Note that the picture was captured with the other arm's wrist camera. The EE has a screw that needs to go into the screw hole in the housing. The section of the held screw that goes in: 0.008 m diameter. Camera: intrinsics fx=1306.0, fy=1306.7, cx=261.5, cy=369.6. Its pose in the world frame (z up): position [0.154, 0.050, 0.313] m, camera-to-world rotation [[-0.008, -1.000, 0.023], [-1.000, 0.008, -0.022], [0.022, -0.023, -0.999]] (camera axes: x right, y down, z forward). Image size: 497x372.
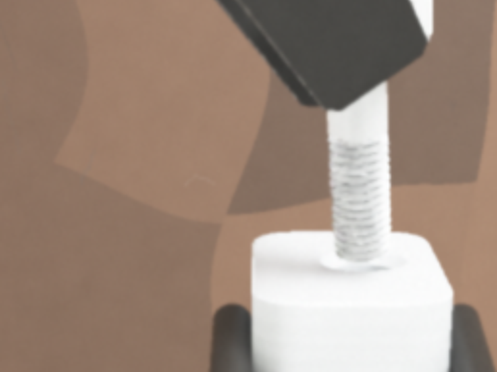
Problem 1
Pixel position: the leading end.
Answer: [362, 252]
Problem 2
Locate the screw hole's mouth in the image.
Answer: [363, 260]
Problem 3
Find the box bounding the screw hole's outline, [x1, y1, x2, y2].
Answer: [332, 252, 395, 268]
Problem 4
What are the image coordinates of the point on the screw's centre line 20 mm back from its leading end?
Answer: [357, 118]
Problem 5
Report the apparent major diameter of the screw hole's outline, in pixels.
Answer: 63 px
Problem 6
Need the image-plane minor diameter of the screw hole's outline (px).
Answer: 16 px
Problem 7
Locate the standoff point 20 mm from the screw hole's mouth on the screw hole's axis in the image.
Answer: [367, 121]
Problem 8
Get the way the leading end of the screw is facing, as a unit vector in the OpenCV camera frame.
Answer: [0.07, 0.83, 0.55]
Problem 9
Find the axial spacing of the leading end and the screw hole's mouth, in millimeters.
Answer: 2.9 mm
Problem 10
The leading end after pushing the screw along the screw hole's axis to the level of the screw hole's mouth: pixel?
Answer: [361, 272]
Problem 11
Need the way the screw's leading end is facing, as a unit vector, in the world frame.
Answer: [-0.82, -0.08, -0.56]
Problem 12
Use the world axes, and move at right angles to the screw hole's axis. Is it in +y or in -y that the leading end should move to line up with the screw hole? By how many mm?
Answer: -y, 1.0 mm
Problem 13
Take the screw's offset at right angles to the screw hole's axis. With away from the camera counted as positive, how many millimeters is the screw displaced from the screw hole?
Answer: -7.0 mm
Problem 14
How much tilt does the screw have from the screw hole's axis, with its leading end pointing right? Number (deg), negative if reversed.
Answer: 3
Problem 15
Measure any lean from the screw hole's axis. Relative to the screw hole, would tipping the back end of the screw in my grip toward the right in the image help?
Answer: Yes
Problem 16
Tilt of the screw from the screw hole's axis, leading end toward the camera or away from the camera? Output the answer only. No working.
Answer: away
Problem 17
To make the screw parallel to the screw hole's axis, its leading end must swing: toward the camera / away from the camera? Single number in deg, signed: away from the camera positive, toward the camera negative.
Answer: -14
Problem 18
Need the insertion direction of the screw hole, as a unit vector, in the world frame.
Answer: [-0.94, 0.00, -0.35]
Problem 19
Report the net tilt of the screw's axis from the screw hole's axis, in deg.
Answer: 15°
